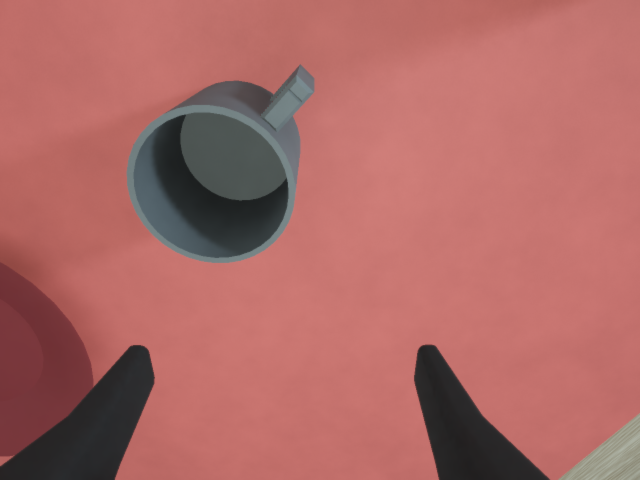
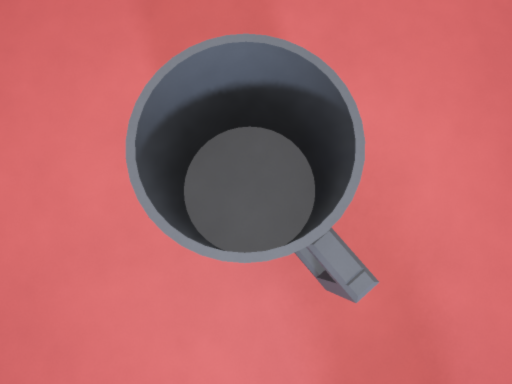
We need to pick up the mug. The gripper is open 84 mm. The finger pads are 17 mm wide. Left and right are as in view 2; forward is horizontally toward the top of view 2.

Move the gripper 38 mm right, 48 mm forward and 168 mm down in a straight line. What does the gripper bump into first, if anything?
The mug
